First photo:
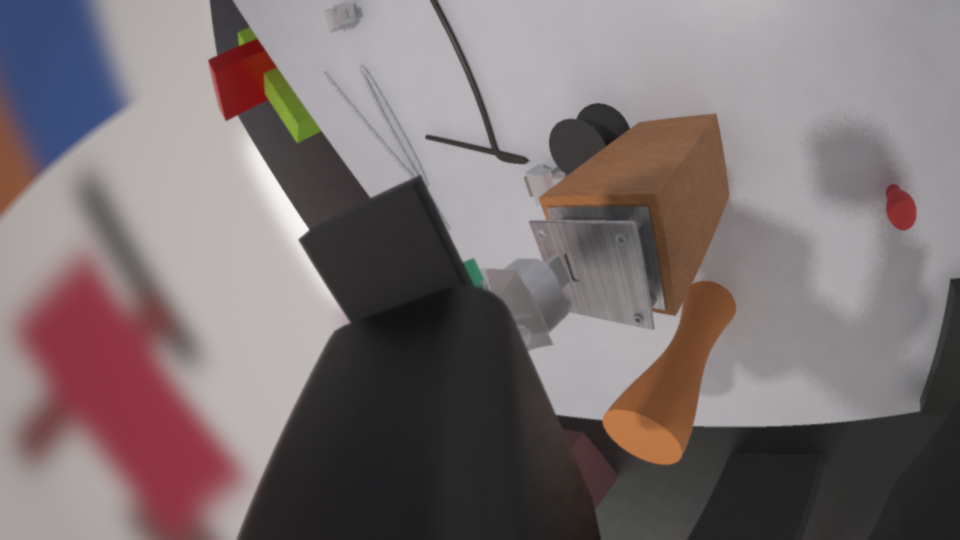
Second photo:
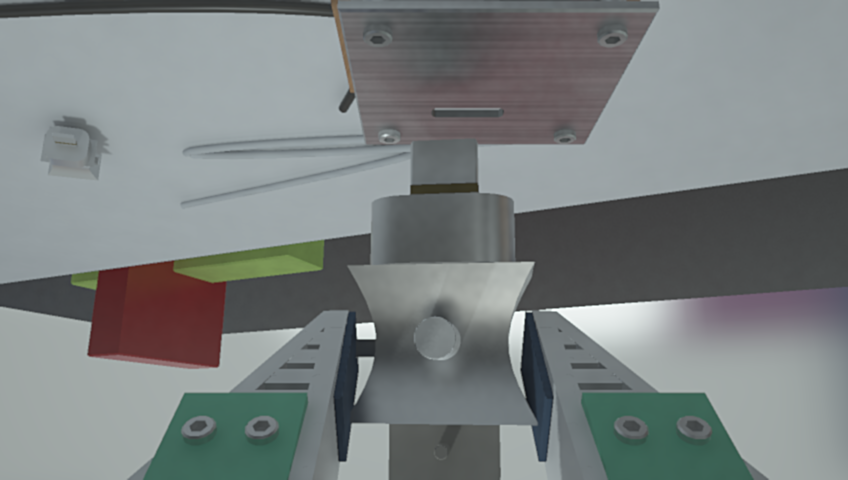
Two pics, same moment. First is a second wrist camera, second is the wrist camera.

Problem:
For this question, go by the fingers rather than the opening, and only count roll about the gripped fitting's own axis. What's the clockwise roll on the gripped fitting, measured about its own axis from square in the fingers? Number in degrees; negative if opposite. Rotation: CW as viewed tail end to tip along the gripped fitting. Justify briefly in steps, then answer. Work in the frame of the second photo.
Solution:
Across its tip, its midline runs from (412, 143) to (476, 140)
Square in the fingers, that would run from (412, 141) to (476, 141)
So it's rolled about 7° counterclockwise
Answer: -7
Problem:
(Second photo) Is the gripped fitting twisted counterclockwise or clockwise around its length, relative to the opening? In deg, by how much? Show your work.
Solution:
Across its tip, its midline runs from (412, 143) to (476, 140)
Matched to the opening, that would run from (412, 141) to (476, 141)
So it's rolled about 7° counterclockwise
Answer: Counterclockwise, 7°
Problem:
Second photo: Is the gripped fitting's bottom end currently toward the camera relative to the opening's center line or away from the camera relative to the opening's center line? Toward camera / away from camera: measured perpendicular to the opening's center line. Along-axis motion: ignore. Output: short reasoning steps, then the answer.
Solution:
The second photo: tip at (444, 141), opening at (467, 112)
The first photo: tip at (562, 268), opening at (571, 267)
Let g be the gap along the axis, d the offset away from the second photo's camera, and s the offset to the right in the second photo
s ≈ -4.5 mm
In the second photo it looks 5.1 mm out along the axis: 0.89 g + 0.45 d + 0.01 s = 5.1
In the first photo it looks -2.5 mm across the axis (right is positive): -0.61 d + 0.79 s = -2.5
Solving: g = 6.7 mm, d = -1.7 mm
Answer: Toward
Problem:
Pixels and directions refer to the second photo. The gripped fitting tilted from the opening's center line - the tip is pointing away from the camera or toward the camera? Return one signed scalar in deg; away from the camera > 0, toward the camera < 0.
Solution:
-5
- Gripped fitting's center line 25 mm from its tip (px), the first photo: (518, 307)
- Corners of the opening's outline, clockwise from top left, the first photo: (563, 253), (571, 253), (579, 282), (572, 281)
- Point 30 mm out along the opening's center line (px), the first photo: (526, 314)
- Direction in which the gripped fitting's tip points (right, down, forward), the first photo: [0.73, -0.55, 0.41]
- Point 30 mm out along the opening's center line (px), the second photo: (470, 265)
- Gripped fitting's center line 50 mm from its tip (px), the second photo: (445, 419)
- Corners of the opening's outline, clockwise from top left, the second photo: (431, 108), (504, 108), (502, 117), (431, 117)
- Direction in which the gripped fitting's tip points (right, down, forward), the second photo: [0.00, -0.98, 0.19]
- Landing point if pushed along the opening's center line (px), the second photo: (443, 109)
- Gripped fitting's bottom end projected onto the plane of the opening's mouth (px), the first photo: (571, 258)
